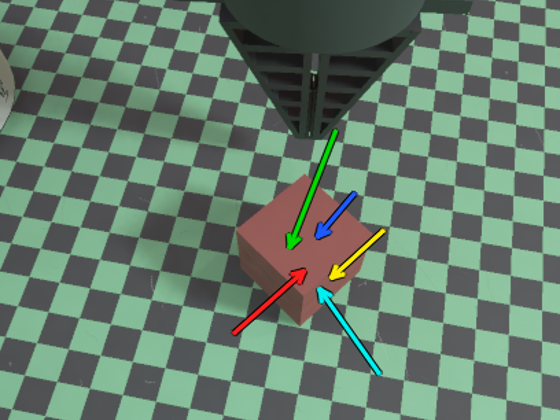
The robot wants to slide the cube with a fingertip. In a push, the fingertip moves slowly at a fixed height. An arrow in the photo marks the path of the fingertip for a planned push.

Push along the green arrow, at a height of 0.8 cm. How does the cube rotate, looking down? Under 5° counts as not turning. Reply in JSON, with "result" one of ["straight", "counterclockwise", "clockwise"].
{"result": "counterclockwise"}

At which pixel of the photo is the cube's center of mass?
[302, 252]

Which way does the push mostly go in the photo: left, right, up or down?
down
